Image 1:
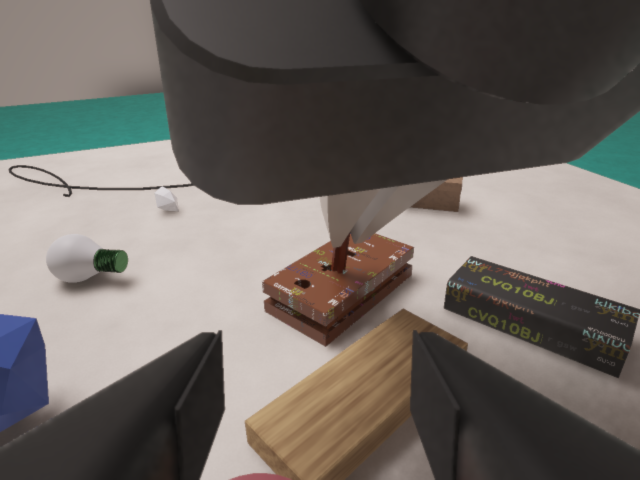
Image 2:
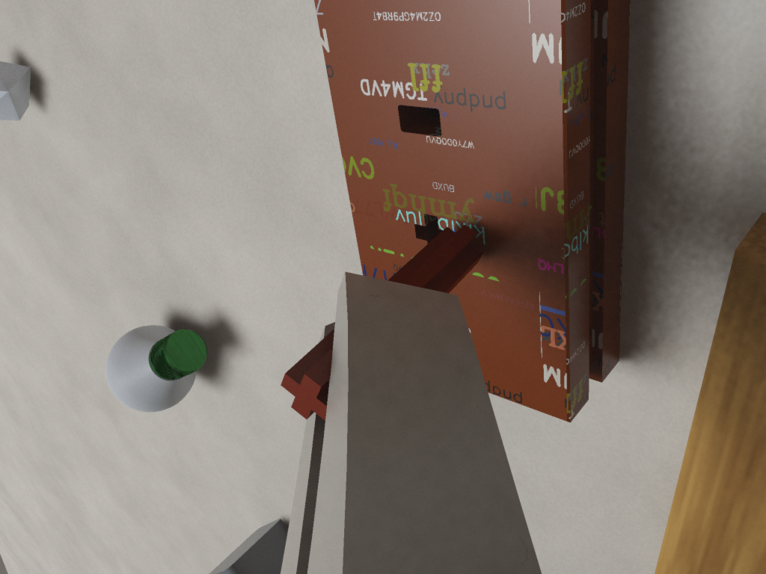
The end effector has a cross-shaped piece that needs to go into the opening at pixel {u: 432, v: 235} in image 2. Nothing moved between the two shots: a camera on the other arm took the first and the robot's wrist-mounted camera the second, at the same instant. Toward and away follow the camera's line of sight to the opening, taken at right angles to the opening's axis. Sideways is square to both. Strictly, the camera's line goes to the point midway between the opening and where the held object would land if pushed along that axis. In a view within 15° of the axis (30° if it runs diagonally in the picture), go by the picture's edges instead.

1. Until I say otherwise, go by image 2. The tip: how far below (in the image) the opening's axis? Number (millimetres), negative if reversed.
4.2

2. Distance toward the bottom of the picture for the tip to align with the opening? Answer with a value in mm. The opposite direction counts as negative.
-4.2

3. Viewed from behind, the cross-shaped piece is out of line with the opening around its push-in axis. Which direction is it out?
Clockwise

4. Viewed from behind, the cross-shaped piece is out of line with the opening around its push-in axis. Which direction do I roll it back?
Counterclockwise

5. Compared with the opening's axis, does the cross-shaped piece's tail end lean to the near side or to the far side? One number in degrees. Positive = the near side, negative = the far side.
5

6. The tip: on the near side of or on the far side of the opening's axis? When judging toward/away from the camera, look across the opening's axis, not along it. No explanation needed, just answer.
near side

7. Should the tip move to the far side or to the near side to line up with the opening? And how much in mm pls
5.8 mm to the far side
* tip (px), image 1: (338, 269)
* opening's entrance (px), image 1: (327, 267)
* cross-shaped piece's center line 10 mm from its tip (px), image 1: (340, 253)
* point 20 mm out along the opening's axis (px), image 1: (326, 235)
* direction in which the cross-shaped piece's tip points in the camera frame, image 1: [-0.07, 0.85, 0.52]
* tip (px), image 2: (462, 244)
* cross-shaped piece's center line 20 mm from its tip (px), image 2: (398, 307)
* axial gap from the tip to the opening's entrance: 1.8 mm
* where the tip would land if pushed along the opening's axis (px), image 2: (468, 240)
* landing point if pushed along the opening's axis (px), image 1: (338, 272)

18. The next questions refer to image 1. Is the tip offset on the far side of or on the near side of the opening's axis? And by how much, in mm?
4.1 mm to the near side
